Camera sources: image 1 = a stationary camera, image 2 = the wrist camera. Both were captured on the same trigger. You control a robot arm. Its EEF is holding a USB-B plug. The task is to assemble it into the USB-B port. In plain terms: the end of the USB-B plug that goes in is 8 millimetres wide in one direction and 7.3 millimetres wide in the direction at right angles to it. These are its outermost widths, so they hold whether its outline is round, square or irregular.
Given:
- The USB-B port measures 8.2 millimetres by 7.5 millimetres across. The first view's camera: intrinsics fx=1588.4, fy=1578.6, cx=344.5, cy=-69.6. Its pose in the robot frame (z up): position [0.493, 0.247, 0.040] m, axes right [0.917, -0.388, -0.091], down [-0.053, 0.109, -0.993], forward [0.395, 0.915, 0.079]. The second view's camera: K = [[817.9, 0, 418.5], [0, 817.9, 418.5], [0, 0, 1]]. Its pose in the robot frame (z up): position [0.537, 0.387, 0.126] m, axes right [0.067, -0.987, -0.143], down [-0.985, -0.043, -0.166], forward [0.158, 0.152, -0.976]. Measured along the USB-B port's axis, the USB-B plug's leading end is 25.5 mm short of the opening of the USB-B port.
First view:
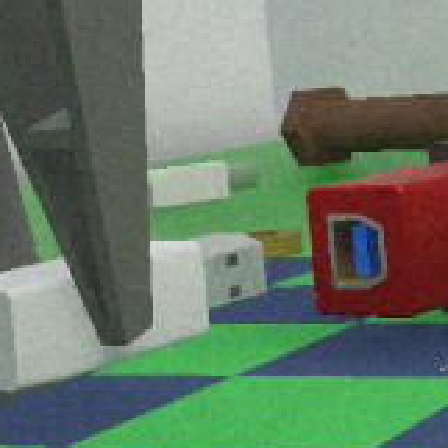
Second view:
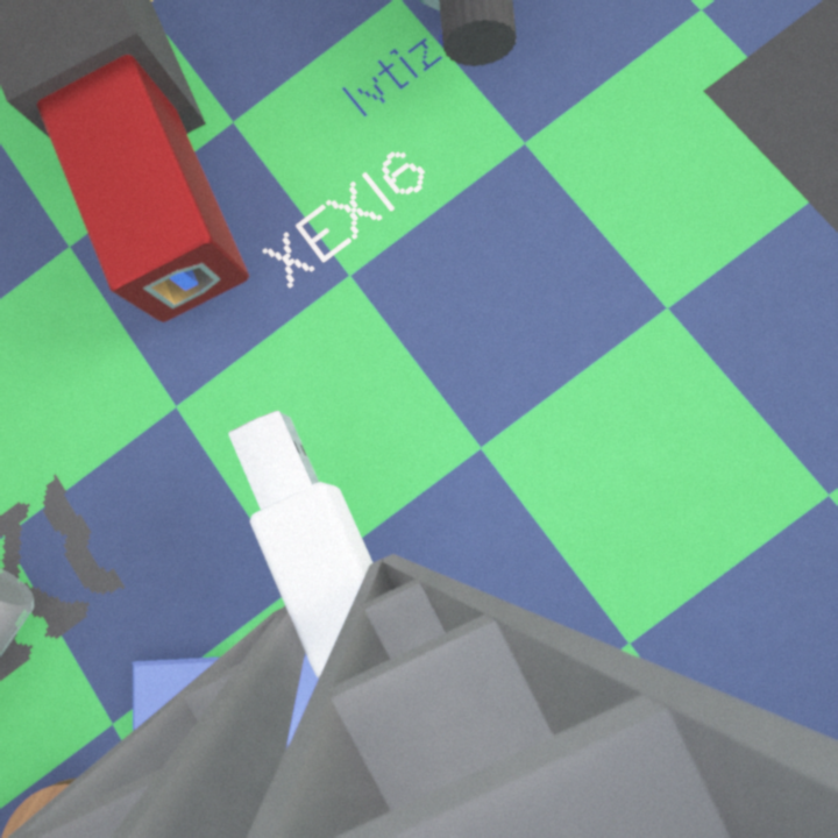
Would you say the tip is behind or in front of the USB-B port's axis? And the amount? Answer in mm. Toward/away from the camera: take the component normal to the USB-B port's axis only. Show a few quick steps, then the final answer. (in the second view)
The second view: tip at (261, 424), USB-B port at (184, 284)
The first view: tip at (242, 266), USB-B port at (357, 251)
Let g be the gap along the axis, d the offset away from the second view's camera, and s the offset to the right in the second view
s ≈ 2.2 mm
In the second view it looks 21.5 mm out along the axis: 0.89 g + 0.45 d = 21.5
In the first view it looks -1.6 mm across the axis (down is positive): 0.9 d + 0.43 s = -1.6
Solving: g = 25.6 mm, d = -2.8 mm
Final answer: 2.8 mm in front

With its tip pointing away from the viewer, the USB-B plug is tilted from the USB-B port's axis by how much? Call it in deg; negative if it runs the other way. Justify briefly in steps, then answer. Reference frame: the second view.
Tip at (261, 424)
20 mm back along its center line: (317, 553)
If it were straight, that would be at (316, 554)
The difference has a component of 0.4 px away from the viewer
At about 0.86 px/mm, that's 0.4 / 0.86 = 0.5 mm
Its tail end leans asin(0.5 / 20) = 1° that way, so its tip points toward the viewer
Final answer: -1

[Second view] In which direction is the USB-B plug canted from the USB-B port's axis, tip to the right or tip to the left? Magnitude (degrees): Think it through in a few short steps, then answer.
Tip at (261, 424)
20 mm back along its center line: (317, 553)
If it were straight, that would be at (316, 554)
The difference has a component of 1.3 px to the right
At about 7.45 px/mm, that's 1.3 / 7.45 = 0.2 mm
Its tail end leans asin(0.2 / 20) = 1° that way, so its tip points to the left
Final answer: 1° left
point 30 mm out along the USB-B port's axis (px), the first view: (200, 291)
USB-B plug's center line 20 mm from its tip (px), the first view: (119, 300)
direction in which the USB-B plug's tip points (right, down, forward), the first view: [0.61, -0.02, 0.79]
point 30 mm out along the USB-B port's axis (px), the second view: (260, 463)
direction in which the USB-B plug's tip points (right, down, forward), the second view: [-0.42, -0.89, 0.19]
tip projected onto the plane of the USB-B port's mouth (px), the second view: (195, 271)
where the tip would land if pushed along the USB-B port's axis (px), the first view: (373, 235)

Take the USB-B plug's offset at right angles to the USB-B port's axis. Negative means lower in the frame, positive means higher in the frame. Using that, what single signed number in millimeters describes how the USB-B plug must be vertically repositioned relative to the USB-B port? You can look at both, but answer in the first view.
-1.6 mm

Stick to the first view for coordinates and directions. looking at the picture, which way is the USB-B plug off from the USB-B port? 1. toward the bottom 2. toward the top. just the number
2
